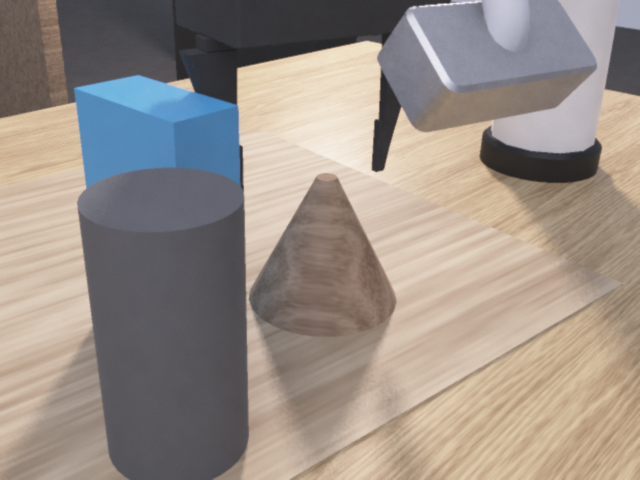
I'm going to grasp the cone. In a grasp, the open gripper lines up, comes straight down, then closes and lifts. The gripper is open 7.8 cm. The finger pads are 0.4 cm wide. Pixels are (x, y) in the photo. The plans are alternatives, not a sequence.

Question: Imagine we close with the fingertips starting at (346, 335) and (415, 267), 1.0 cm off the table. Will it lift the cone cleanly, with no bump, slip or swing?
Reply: No

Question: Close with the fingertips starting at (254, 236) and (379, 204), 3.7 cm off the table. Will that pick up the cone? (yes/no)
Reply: no
